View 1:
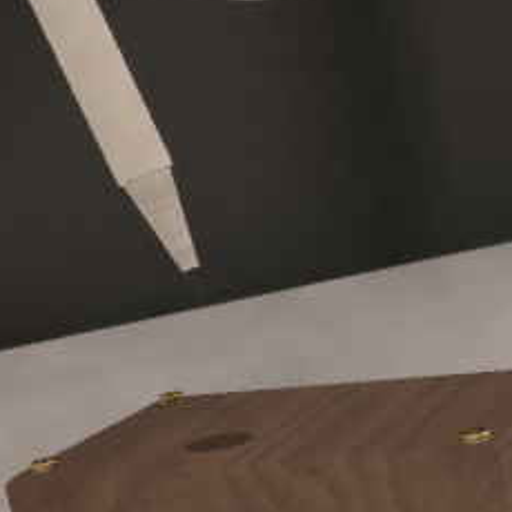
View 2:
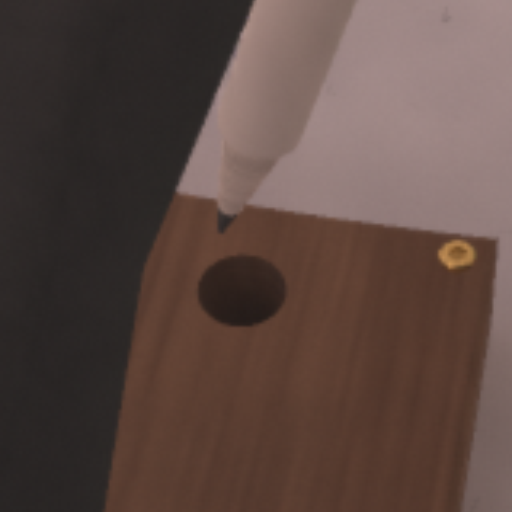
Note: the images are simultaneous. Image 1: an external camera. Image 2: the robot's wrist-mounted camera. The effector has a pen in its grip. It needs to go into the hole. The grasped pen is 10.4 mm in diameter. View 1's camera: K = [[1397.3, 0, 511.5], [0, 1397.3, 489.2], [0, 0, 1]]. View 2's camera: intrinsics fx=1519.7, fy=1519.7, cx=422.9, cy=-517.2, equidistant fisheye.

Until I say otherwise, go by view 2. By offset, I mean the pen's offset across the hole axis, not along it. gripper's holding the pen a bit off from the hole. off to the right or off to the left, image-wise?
to the left
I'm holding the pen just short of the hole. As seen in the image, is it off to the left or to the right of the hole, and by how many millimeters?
To the left, 2 mm
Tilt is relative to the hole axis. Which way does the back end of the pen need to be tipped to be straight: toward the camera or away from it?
The back end needs to be tipped away from the camera.
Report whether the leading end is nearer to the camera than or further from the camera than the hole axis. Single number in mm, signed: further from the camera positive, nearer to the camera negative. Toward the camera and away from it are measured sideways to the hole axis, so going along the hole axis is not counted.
-6
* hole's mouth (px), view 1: [219, 441]
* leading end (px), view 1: [205, 299]
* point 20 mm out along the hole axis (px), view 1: [198, 335]
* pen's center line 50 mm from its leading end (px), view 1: [80, 37]
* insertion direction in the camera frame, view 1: [0.13, 0.95, 0.28]
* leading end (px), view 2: [220, 230]
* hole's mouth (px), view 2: [241, 290]
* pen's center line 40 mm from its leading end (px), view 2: [289, 42]
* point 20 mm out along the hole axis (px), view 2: [231, 213]
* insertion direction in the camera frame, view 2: [-0.01, 0.89, 0.46]
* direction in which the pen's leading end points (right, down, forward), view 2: [-0.28, 0.85, 0.44]
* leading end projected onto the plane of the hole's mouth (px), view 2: [235, 328]
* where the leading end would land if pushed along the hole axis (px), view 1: [231, 432]
